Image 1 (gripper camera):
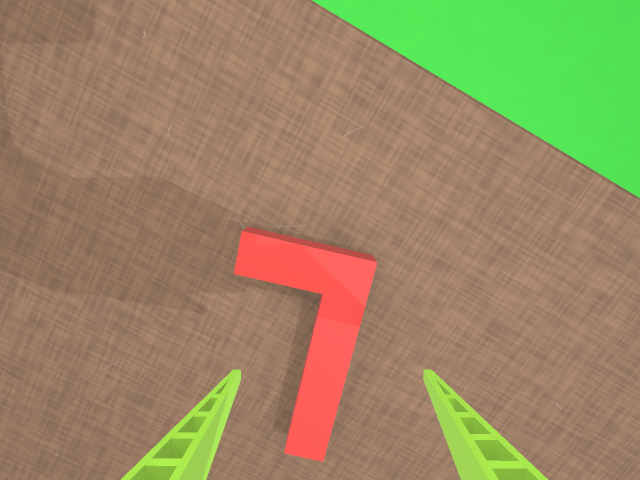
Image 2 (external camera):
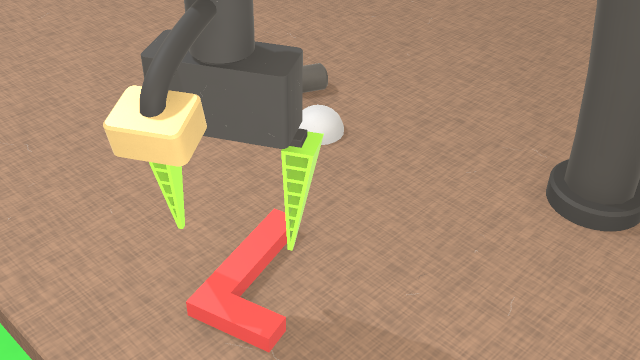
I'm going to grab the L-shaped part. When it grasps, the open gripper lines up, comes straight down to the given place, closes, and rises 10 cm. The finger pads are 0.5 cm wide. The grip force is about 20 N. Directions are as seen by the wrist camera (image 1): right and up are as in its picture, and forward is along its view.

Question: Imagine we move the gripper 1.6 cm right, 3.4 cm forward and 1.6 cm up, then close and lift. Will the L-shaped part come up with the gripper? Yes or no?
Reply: Yes

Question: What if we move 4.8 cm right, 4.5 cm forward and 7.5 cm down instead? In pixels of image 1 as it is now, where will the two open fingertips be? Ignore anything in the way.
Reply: [337, 470] and [481, 471]

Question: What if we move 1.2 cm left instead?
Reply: [216, 374] and [398, 374]

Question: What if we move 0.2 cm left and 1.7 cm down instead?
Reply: [236, 410] and [418, 411]

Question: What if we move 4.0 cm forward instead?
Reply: [256, 348] and [403, 348]
